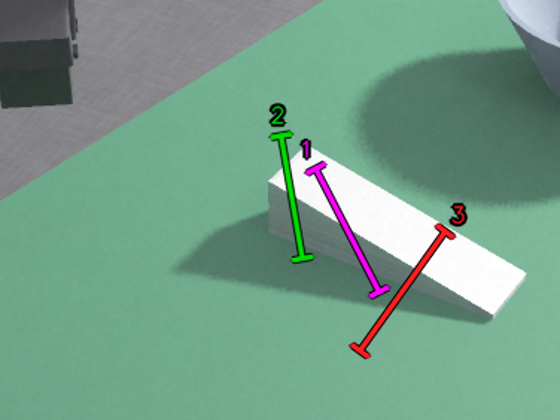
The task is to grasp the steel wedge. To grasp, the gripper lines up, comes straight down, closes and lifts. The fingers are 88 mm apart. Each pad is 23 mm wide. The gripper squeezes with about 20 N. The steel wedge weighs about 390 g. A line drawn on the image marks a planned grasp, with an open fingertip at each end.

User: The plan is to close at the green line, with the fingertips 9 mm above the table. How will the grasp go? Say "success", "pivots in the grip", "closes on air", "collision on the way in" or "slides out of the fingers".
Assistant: slides out of the fingers
